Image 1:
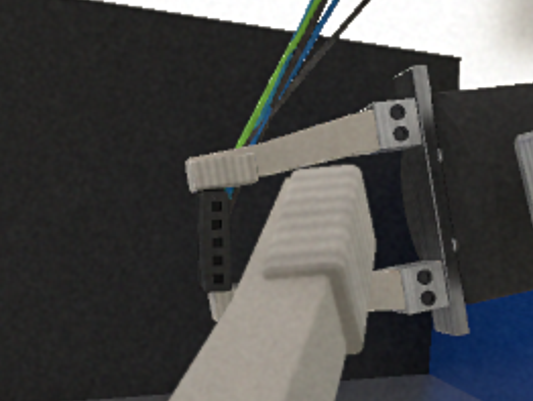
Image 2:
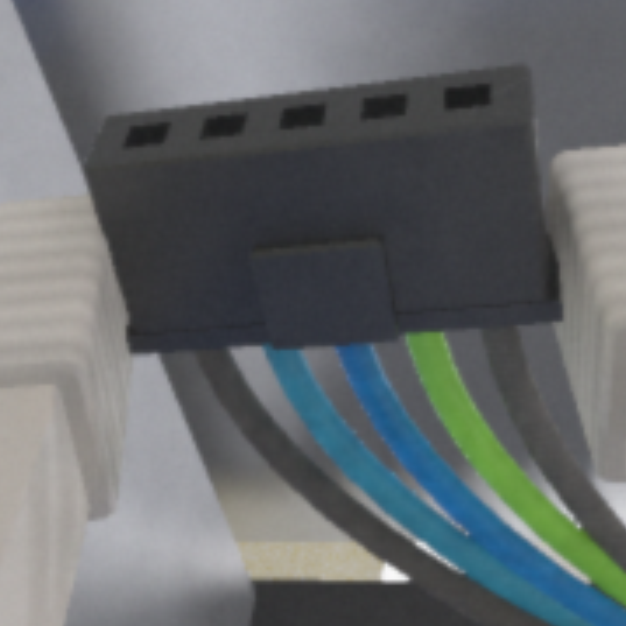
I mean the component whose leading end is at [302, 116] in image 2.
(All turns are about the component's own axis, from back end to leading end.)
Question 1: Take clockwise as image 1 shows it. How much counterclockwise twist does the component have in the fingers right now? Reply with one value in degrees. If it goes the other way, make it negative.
-8
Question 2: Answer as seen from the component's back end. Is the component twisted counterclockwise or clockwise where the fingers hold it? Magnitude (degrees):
counterclockwise, 8 degrees
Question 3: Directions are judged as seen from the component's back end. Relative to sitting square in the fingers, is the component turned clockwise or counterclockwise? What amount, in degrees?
counterclockwise, 8 degrees
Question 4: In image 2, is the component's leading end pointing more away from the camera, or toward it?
toward
